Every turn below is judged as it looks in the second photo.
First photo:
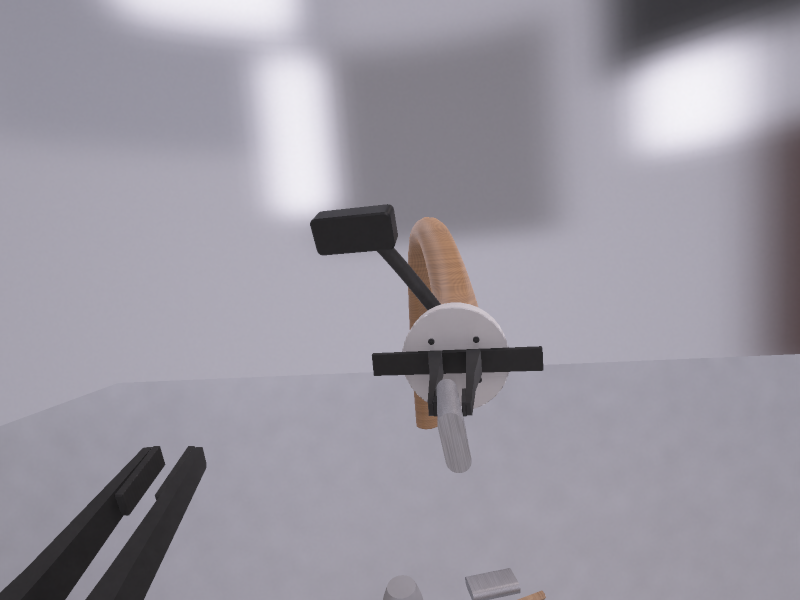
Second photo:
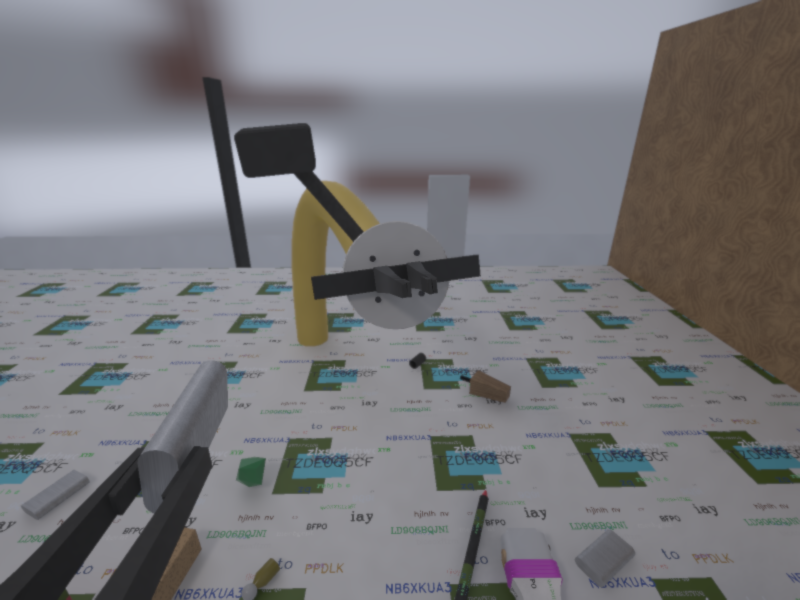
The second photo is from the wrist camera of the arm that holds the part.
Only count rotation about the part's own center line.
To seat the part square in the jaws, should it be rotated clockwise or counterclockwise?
Counterclockwise
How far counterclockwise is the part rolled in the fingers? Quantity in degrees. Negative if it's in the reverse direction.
-8
